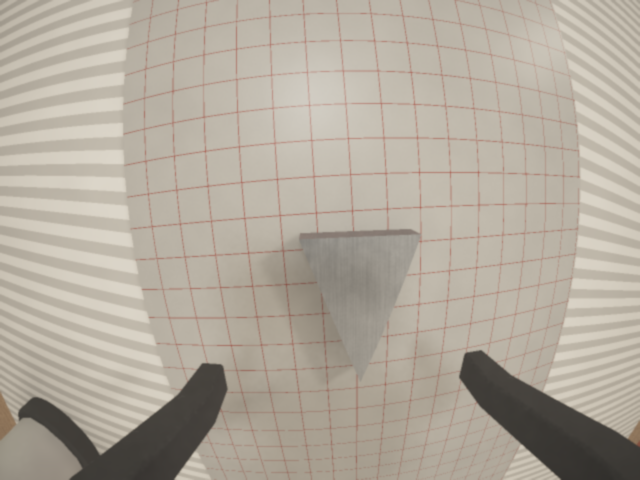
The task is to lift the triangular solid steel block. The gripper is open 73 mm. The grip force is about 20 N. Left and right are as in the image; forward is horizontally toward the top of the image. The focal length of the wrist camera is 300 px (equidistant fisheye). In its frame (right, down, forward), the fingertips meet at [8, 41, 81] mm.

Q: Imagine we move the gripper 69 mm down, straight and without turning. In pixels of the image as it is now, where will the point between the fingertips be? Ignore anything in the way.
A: [332, 294]

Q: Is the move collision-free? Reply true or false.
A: false

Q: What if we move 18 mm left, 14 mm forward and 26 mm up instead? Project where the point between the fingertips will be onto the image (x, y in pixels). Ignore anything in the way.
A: [277, 402]

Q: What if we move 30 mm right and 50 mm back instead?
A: [416, 465]

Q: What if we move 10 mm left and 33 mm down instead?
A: [314, 327]

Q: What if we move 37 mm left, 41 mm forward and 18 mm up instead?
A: [177, 258]
